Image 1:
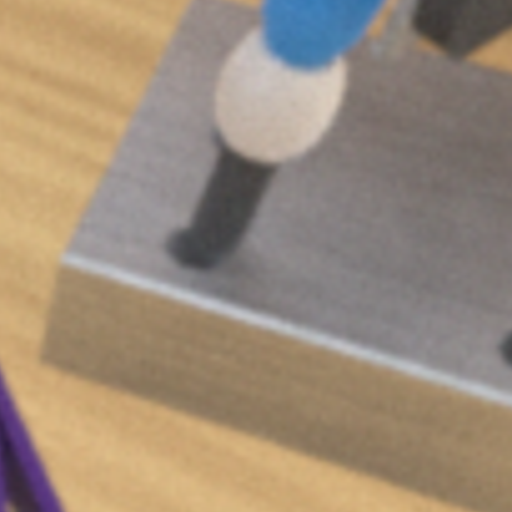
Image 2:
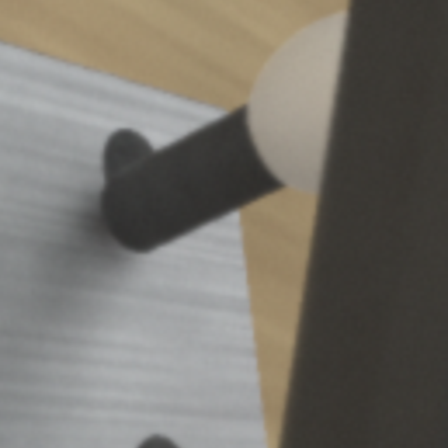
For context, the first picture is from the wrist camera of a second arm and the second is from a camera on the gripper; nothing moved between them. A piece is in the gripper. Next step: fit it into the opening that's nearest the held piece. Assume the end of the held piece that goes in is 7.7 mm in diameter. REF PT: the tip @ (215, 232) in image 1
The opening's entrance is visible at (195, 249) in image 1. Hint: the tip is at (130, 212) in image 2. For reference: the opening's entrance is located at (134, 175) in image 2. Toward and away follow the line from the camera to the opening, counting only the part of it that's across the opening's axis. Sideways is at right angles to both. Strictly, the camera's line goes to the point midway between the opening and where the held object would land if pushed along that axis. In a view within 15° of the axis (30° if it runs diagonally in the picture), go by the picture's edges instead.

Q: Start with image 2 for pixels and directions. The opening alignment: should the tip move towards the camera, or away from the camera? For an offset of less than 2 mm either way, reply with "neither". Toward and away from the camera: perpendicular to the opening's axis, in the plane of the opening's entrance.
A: away
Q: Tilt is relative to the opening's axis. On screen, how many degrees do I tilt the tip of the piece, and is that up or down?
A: 6°, up
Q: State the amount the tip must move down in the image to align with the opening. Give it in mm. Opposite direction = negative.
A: -3.0
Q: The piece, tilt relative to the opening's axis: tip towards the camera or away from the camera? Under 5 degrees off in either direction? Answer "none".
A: none
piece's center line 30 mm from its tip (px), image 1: (291, 63)
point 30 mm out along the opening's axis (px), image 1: (252, 63)
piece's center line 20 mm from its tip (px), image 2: (301, 127)
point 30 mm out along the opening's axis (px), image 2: (414, 74)
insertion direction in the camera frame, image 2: [-0.83, 0.37, 0.41]
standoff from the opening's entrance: 0.6 mm
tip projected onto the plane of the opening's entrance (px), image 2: (125, 214)
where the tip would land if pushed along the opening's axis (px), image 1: (214, 235)
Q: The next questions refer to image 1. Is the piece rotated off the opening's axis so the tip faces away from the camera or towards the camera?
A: away
